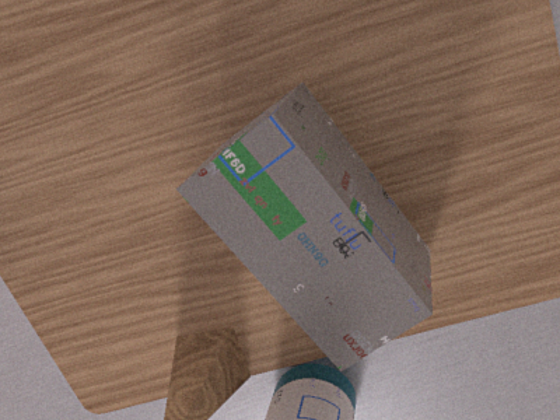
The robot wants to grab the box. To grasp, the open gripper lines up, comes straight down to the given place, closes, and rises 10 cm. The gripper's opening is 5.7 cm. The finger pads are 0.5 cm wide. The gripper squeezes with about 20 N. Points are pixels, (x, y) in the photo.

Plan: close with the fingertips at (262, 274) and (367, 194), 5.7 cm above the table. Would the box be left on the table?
No
